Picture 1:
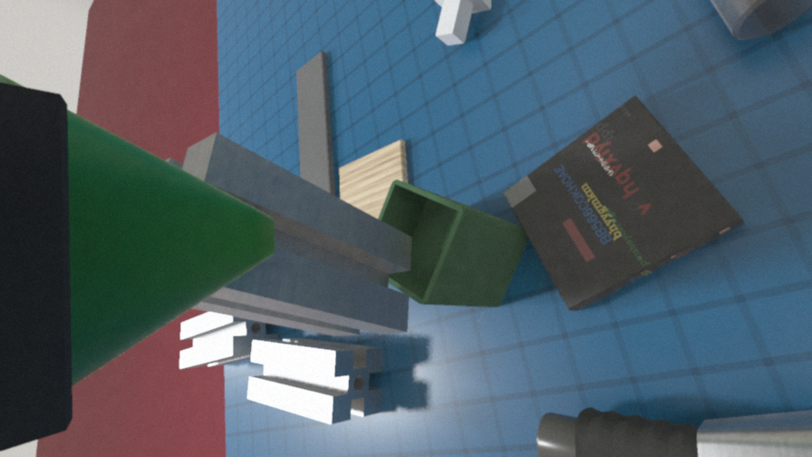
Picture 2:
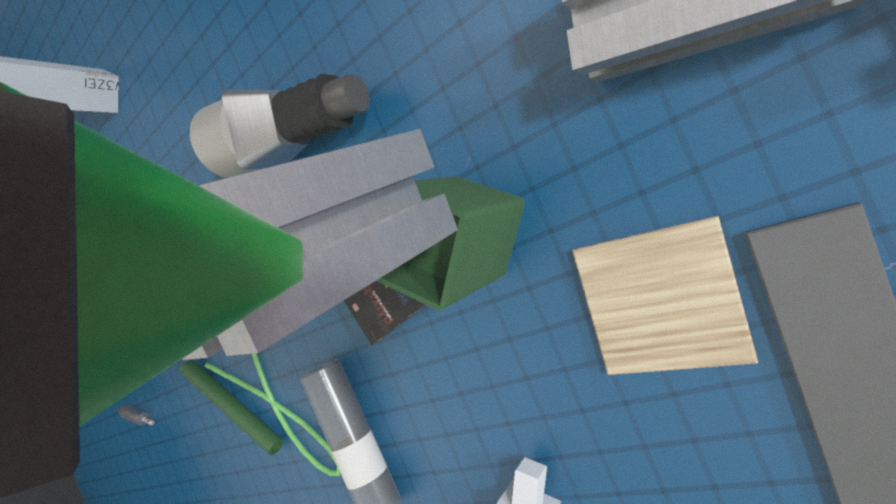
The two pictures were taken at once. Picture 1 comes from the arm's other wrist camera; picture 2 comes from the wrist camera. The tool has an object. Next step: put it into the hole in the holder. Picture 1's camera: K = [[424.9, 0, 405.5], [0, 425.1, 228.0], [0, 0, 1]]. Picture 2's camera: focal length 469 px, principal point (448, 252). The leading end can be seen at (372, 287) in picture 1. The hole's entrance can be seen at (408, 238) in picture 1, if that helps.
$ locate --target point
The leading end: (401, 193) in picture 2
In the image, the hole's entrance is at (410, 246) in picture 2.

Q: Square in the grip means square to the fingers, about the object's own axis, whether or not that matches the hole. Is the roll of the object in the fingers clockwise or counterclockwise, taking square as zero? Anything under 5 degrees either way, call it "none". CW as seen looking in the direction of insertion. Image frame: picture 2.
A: Counterclockwise

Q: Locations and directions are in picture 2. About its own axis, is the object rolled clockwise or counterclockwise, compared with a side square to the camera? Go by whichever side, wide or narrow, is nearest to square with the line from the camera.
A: Clockwise

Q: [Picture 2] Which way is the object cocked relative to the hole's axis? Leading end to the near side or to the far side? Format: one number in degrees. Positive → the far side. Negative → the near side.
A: -3.9

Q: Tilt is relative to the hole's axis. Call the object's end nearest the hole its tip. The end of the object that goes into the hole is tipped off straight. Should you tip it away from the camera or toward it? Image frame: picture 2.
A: away

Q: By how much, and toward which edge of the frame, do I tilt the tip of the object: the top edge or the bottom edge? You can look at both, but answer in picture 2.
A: 9.3° toward the bottom edge

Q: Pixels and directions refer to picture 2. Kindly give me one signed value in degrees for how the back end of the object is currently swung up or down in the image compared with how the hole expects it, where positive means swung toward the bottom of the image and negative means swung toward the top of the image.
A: +9.3°

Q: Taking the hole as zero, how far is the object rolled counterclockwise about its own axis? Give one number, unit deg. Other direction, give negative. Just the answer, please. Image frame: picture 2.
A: +32.2

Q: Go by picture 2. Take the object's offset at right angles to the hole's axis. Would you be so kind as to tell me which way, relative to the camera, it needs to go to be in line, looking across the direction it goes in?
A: Away from the camera

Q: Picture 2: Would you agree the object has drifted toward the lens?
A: Yes
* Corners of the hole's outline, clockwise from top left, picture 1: (395, 183), (458, 211), (422, 299), (365, 261)
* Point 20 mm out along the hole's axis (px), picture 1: (365, 229)
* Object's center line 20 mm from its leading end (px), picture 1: (328, 272)
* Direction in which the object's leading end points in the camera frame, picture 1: [0.59, 0.32, 0.74]
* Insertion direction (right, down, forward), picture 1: [0.65, 0.16, 0.74]
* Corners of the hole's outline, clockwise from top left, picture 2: (382, 188), (460, 217), (439, 305), (368, 271)
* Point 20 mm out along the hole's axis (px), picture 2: (371, 258)
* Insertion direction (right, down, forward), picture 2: [0.51, -0.19, 0.84]
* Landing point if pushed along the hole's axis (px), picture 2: (418, 191)
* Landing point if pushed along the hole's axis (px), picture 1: (391, 289)
